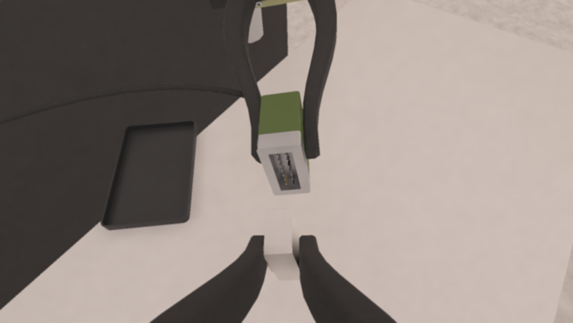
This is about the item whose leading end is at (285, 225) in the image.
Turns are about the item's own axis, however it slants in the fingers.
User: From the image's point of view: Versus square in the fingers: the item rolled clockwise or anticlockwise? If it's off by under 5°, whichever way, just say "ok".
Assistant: Anticlockwise
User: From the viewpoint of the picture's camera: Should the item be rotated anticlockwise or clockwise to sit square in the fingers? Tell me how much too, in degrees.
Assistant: Clockwise, 8°
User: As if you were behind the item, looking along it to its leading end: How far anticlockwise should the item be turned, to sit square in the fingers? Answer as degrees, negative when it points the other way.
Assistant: -8
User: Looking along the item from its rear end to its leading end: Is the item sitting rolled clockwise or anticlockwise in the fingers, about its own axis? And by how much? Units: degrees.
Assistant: Anticlockwise, 8°
